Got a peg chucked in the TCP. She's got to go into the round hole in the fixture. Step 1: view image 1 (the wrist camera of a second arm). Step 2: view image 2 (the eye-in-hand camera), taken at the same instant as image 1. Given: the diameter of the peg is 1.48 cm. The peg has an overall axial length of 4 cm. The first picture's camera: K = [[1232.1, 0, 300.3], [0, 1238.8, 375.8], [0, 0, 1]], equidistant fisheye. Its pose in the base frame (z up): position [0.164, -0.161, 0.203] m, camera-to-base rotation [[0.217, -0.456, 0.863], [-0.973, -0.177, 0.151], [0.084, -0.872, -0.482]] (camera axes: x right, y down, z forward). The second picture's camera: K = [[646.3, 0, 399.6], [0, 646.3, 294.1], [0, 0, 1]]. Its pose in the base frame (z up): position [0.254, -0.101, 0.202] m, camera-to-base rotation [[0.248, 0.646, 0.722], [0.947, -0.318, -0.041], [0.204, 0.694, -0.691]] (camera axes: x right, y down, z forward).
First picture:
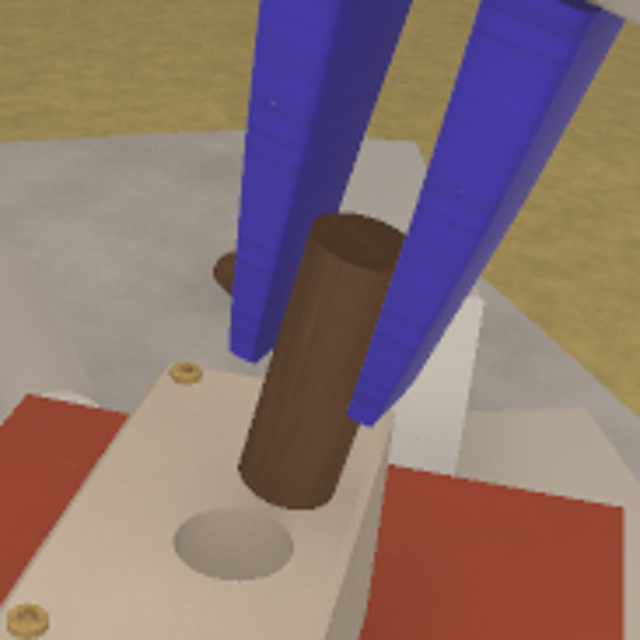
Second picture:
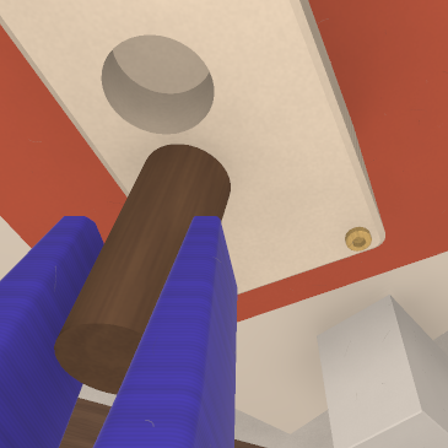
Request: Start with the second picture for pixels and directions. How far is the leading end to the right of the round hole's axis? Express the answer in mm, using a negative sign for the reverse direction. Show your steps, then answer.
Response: Leading end at (187, 181), round hole at (159, 87)
Gap along the axis ≈ 1.7 mm
Pushed straight in, it lands at (187, 175)
Its miss has a component of 34.8 px right
Scale that way ≈ 6.4 px/mm
Offset = 34.8 / 6.4 = 5.4 mm
Final answer: +5.4
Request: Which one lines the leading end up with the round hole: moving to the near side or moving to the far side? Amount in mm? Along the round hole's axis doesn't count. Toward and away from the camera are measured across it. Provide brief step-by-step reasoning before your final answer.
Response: The second picture: leading end at (187, 181), round hole at (159, 87)
The first picture: leading end at (287, 476), round hole at (233, 543)
Let g be the gap along the axis, d the offset away from the second picture's camera, and s the offset to the right in the second picture
s ≈ 5.4 mm
In the second picture it looks 14.5 mm out along the axis: 0.46 g + 0.89 d - 0.05 s = 14.5
In the first picture it looks 10.4 mm out along the axis: 0.8 g + 0.43 d + 0.42 s = 10.4
Solving: g = 1.7 mm, d = 15.7 mm
Final answer: near side, 15.7 mm
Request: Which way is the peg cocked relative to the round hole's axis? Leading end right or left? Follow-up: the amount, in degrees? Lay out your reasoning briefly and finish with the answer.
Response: Leading end at (187, 181)
30 mm back along its center line: (138, 304)
If it were straight, that would be at (182, 301)
The difference has a component of 44.3 px left
At about 7.52 px/mm, that's 44.3 / 7.52 = 5.9 mm
Its back end leans asin(5.9 / 30) = 11° that way, so its leading end points right
Final answer: right, 11°
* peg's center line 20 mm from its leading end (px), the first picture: (324, 367)
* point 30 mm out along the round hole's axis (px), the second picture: (146, 200)
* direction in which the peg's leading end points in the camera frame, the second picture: [0.00, -0.71, 0.71]
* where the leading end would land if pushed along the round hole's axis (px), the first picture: (286, 485)
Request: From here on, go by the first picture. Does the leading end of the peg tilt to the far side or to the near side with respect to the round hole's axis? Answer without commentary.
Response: far side
